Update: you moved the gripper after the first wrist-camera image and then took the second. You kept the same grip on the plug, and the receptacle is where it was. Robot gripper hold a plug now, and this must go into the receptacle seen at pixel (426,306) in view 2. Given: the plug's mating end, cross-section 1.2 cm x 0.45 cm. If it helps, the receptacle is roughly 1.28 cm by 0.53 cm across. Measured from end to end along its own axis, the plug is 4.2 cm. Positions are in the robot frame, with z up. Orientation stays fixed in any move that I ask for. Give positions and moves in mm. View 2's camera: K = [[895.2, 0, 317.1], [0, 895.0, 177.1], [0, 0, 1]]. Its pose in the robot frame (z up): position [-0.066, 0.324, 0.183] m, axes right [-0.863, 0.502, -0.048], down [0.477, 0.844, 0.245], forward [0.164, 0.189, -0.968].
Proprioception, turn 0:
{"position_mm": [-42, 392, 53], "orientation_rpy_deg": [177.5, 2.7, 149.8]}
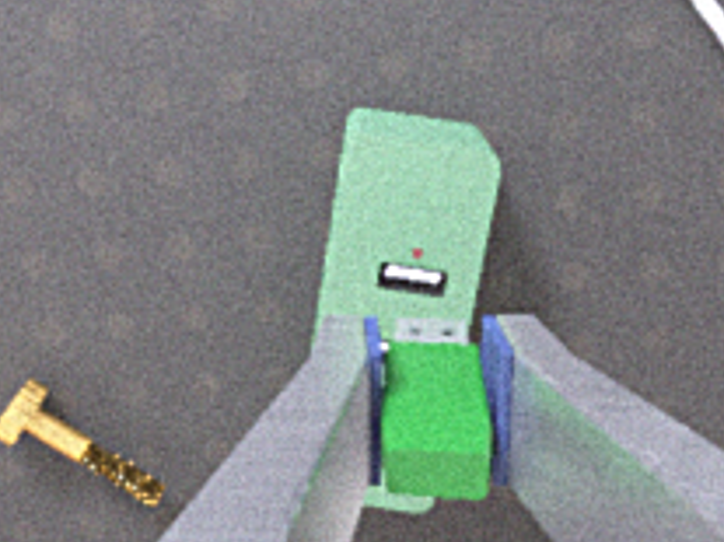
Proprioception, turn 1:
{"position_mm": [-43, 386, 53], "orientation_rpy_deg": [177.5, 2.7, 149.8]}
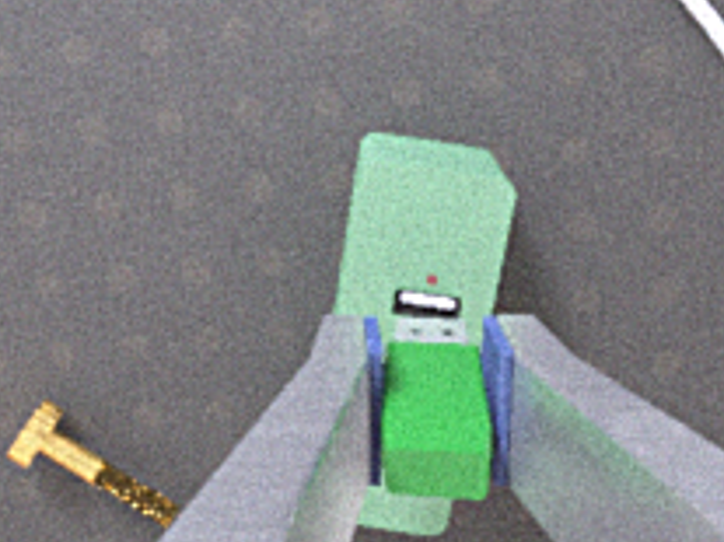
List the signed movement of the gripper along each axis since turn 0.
[-1, -6, 0]
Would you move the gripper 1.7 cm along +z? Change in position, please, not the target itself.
[0, 0, 17]
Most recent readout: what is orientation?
[177.5, 2.7, 149.8]
